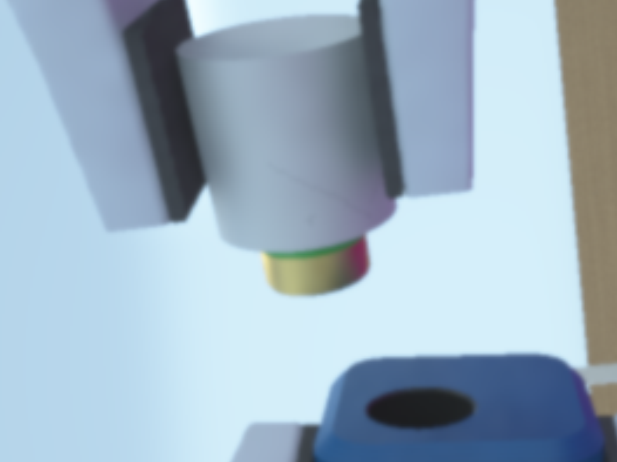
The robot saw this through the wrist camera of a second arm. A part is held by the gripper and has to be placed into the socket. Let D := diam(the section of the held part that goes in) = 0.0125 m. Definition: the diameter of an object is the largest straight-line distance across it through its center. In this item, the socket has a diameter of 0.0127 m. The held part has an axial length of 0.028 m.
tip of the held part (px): [319, 275]
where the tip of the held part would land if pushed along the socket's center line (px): [328, 397]
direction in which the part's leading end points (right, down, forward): [0.10, 0.87, 0.48]
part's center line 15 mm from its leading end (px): [296, 151]
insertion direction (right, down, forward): [0.02, 0.94, 0.34]

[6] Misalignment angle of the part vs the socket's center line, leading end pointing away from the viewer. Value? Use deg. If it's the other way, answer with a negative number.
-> +8

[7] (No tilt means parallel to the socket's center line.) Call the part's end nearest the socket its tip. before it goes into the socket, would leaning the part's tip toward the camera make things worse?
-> no
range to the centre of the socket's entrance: 13.1 cm
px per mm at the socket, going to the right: 8.4
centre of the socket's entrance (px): [421, 407]
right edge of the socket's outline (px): [474, 404]
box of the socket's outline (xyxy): [368, 387, 474, 428]

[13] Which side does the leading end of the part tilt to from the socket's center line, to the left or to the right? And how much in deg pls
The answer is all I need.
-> 6° right

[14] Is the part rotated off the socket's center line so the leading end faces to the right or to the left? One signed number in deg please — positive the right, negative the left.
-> +6

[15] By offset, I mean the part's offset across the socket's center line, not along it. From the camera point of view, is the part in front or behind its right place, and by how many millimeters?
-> Behind, 4.8 mm

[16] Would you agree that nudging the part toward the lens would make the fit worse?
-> No
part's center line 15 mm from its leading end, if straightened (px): [310, 146]
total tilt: 10°
